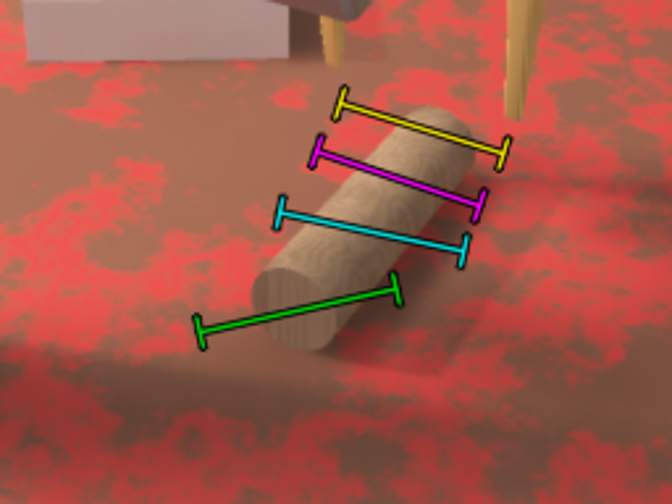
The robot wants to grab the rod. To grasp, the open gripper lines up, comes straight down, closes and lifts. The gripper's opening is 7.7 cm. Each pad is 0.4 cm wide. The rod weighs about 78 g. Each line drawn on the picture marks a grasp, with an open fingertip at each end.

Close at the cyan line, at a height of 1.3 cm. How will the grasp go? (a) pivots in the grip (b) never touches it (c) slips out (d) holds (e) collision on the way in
d
